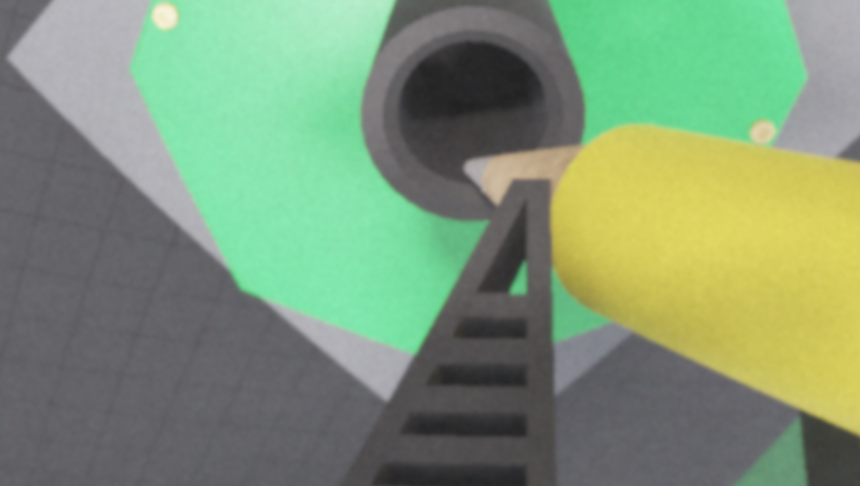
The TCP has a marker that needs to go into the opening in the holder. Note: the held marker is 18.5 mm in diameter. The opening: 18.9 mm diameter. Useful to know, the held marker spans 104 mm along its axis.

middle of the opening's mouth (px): (473, 118)
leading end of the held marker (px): (471, 167)
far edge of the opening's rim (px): (474, 188)
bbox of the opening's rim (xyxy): [397, 44, 549, 188]
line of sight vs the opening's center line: 19°
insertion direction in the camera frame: [-0.08, -0.27, 0.96]
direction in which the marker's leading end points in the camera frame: [-0.51, -0.06, 0.86]
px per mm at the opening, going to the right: 8.1
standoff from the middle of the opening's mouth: 1.6 mm
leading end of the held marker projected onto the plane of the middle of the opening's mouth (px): (471, 162)
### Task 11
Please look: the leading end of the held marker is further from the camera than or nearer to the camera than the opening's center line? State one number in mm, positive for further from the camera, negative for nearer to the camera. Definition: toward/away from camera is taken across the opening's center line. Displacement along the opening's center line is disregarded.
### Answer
5.9
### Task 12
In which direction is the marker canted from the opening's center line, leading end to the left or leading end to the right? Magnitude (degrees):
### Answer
26° left
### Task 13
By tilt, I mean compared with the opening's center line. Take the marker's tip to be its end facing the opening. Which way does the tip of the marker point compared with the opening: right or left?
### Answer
Left
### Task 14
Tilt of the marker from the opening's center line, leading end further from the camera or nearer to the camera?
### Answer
further
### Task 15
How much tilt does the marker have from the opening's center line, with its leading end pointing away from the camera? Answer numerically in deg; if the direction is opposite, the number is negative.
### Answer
11
